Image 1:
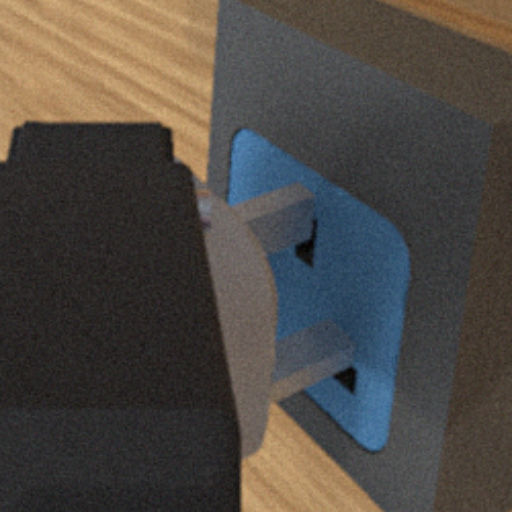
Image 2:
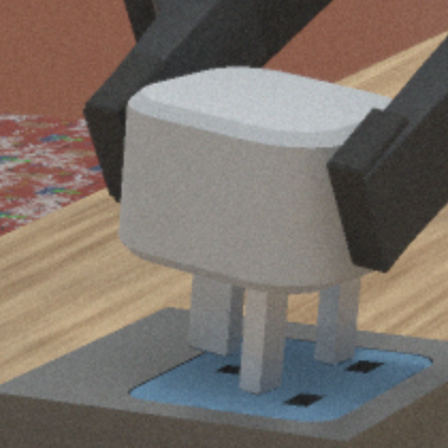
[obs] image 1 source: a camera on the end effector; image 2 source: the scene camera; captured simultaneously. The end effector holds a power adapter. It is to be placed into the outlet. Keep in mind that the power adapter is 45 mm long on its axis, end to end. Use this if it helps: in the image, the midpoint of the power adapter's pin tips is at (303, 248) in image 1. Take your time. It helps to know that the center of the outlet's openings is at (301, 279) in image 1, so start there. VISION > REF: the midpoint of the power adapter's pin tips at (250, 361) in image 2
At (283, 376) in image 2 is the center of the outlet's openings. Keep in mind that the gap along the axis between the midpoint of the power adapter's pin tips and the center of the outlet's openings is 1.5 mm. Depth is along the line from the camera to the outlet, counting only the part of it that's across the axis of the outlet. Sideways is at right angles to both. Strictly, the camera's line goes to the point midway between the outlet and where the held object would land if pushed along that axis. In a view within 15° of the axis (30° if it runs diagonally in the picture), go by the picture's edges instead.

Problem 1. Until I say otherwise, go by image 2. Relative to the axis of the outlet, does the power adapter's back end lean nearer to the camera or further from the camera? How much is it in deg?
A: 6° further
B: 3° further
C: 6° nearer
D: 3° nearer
D
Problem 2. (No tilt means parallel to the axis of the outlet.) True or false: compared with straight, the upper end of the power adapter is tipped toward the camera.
True
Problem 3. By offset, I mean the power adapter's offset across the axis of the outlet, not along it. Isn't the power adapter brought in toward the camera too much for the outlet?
No
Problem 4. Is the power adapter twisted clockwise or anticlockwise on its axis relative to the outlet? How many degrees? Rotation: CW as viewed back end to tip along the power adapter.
clockwise, 6°
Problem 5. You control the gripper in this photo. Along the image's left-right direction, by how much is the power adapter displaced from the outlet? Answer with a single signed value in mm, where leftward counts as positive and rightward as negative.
+5.4 mm
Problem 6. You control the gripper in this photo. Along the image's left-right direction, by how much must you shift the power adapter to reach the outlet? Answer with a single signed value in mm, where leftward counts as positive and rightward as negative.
-5.4 mm
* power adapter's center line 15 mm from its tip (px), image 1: (223, 280)
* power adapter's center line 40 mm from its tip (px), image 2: (268, 129)
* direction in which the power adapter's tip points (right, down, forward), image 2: [-0.08, 0.96, 0.25]
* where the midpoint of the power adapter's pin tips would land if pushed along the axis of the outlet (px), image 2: (250, 369)
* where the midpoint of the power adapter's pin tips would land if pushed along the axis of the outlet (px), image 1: (310, 246)
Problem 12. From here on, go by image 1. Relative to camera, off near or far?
Near
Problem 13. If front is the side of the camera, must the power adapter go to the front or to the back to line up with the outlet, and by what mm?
To the back, 5.2 mm.
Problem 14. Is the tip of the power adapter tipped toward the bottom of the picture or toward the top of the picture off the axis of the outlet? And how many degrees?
up, 5°
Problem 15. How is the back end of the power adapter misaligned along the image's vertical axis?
Tilted down
